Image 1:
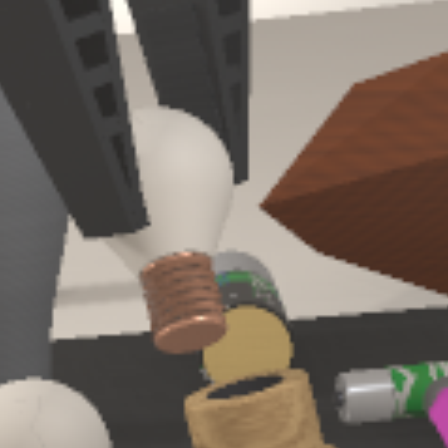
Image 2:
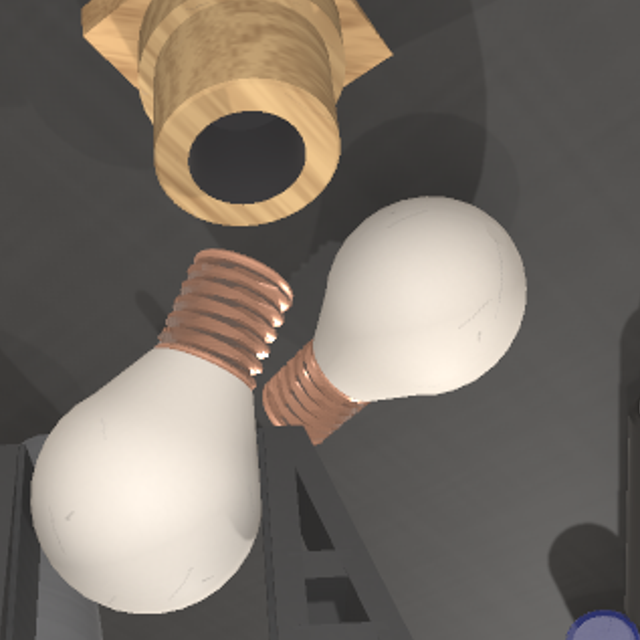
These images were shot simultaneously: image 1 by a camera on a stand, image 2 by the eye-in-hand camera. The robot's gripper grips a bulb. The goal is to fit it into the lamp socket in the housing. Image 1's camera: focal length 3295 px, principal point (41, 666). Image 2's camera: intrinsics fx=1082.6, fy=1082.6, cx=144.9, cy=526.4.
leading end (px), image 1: (191, 337)
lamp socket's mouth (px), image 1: (244, 387)
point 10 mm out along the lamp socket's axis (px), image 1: (232, 333)
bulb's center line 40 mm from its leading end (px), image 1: (146, 142)
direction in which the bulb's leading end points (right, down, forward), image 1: [0.20, 0.93, -0.30]
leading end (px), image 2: (244, 275)
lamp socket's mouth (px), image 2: (246, 159)
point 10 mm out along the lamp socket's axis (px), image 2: (250, 218)
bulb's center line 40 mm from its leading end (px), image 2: (117, 564)
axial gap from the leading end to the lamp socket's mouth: 10 mm
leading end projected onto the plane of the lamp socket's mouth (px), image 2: (241, 218)
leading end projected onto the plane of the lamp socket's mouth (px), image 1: (204, 389)
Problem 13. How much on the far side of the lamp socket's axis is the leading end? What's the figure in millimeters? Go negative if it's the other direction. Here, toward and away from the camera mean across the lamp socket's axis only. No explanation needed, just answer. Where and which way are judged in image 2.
+10
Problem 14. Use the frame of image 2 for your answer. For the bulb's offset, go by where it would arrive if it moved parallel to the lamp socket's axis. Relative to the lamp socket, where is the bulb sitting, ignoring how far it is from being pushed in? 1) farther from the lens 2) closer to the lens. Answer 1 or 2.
1
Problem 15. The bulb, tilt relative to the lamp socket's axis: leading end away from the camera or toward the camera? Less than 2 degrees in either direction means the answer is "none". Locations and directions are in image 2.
toward
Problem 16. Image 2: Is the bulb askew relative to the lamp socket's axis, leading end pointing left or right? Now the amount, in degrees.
right, 26 degrees
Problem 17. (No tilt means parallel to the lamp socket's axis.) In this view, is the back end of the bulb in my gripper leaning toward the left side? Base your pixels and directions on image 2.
Yes
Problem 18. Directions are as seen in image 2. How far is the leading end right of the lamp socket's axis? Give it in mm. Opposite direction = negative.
-1
